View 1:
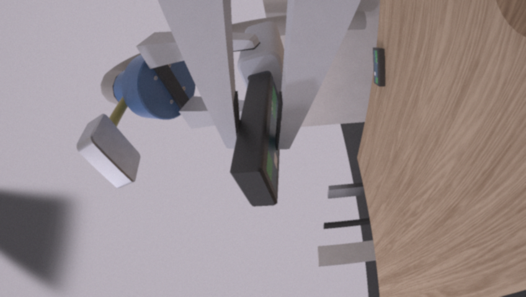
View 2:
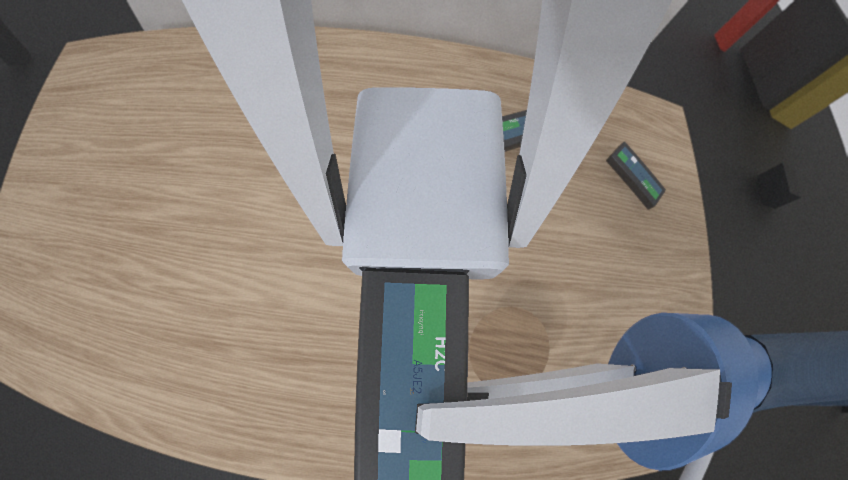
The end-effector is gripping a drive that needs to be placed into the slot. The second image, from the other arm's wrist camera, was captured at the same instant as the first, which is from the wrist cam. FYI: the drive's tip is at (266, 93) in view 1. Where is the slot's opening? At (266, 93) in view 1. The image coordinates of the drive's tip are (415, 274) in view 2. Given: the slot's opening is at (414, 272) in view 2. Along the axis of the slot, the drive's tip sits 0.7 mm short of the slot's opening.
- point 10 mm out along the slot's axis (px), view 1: (265, 101)
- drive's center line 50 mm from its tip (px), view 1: (260, 144)
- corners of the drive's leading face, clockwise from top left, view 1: (250, 76), (269, 73), (279, 109), (263, 112)
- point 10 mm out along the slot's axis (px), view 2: (413, 300)
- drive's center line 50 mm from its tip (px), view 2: (410, 416)
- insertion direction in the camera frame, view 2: [0.02, -0.97, 0.23]
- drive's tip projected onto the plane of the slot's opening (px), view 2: (415, 272)
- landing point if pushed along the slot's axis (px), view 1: (266, 93)
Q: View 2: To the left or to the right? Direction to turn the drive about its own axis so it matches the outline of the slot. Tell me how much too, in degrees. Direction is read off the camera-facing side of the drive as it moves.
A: left, 2.5 degrees
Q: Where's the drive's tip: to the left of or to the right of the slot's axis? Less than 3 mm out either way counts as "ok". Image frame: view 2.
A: ok
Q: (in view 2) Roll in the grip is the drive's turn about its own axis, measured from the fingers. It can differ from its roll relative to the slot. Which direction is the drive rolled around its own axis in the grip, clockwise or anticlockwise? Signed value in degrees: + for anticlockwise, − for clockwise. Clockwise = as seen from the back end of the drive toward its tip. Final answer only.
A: 15.7
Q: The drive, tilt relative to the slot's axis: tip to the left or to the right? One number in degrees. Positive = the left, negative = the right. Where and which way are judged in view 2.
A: -0.4
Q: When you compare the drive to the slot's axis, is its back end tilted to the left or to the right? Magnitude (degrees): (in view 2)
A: left, 0.4 degrees
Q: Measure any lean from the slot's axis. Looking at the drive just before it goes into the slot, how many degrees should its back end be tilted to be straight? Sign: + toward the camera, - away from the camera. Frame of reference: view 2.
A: -3.5°
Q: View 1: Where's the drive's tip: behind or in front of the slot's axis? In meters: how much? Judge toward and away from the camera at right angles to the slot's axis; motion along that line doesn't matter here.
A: in front, 0.0004 m
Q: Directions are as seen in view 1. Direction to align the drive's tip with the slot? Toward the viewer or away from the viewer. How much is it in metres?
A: away, 0.0004 m
